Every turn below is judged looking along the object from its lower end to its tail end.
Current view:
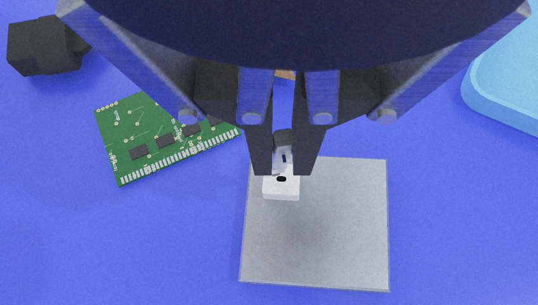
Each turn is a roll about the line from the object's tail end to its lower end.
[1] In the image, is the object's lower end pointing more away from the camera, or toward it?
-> away
